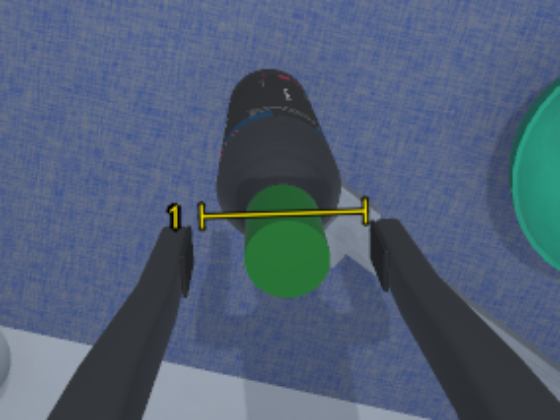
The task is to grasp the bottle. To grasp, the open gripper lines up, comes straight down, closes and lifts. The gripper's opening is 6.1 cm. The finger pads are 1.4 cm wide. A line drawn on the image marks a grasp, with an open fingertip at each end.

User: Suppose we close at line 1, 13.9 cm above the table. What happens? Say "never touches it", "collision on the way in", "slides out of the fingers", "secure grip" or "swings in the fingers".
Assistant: secure grip
